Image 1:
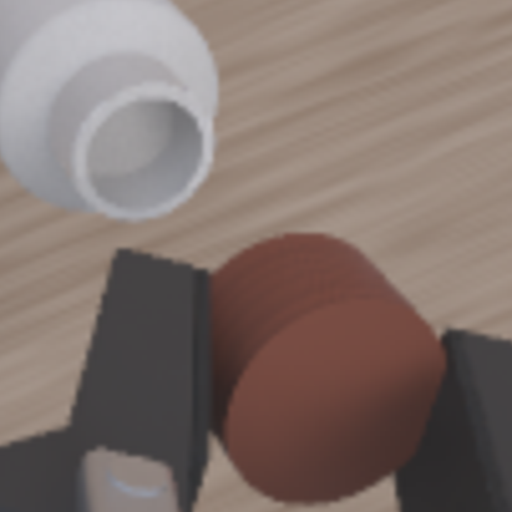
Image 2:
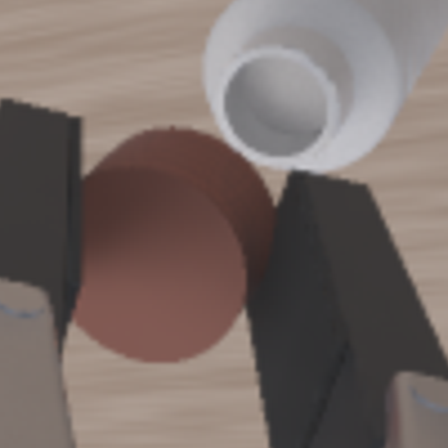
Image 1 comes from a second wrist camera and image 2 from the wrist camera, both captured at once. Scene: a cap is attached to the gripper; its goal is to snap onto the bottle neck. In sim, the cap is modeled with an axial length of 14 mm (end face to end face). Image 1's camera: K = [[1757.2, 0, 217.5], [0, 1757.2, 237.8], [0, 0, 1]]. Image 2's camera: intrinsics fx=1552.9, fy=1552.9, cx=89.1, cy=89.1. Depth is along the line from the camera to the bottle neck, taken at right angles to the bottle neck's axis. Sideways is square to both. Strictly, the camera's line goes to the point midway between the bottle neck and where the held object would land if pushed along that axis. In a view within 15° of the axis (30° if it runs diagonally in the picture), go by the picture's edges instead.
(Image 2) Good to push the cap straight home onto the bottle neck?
Yes. It's lined up and straight, so push it straight on.
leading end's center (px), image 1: (281, 331)
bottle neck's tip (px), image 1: (145, 154)
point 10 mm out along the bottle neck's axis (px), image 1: (172, 190)
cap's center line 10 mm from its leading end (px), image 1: (321, 382)
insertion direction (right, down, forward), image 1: [-0.36, -0.46, 0.81]
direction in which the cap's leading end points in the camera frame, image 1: [-0.36, -0.46, 0.81]
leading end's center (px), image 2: (182, 219)
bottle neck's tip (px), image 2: (275, 107)
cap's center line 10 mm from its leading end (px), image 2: (155, 252)
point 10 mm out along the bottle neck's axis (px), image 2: (256, 129)
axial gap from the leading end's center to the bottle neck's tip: 0.0435 m
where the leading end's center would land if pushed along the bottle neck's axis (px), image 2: (275, 107)
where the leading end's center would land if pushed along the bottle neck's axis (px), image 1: (144, 154)
